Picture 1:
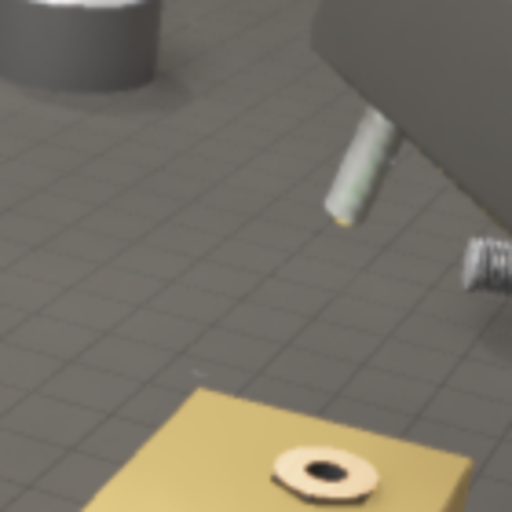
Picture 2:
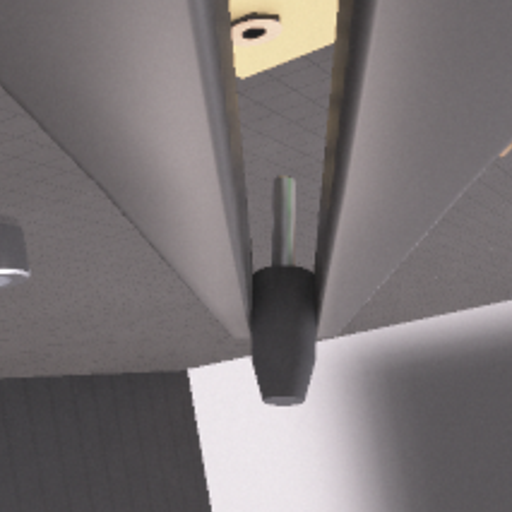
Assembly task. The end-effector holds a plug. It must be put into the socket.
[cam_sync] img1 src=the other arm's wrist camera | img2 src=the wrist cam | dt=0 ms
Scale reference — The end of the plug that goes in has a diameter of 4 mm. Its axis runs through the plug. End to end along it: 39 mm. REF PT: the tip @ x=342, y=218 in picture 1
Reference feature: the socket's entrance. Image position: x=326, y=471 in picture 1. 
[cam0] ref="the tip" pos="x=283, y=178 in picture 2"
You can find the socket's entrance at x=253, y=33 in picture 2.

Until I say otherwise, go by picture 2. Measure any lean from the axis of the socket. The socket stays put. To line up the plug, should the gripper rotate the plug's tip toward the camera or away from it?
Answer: Rotate the tip 12.3° toward the camera.
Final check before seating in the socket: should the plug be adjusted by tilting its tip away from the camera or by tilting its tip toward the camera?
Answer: It should be adjusted by tilting its tip 12.3° toward the camera.
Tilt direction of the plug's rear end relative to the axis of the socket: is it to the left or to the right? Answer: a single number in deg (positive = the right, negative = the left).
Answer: -9.1
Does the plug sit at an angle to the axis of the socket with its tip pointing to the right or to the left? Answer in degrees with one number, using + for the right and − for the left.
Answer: +9.1
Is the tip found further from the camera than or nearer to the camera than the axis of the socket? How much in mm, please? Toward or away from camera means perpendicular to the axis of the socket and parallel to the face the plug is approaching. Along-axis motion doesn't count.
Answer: further, 2.2 mm
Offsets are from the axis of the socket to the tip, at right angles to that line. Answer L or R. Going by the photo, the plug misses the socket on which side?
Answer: R
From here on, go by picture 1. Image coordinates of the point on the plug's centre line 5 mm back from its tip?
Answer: x=365, y=168
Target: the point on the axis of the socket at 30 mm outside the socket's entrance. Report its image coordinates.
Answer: x=375, y=170
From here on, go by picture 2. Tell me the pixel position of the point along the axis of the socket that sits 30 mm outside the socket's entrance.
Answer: x=283, y=204
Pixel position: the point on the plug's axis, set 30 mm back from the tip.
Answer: x=283, y=345
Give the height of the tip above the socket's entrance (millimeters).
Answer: 25.0 mm
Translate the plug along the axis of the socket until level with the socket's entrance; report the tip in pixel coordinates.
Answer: x=259, y=37
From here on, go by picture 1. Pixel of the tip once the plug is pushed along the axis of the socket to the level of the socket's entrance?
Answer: x=304, y=464
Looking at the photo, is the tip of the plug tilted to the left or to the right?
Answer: To the left.
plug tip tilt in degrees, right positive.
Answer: -15.2
